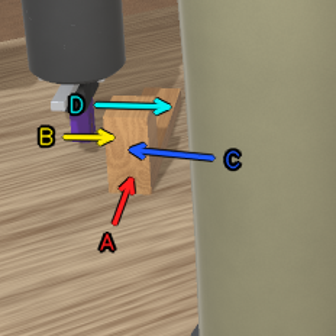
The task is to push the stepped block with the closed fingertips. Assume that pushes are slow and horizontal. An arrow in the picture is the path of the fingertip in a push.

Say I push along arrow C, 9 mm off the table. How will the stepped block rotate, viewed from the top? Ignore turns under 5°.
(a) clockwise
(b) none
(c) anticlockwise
a
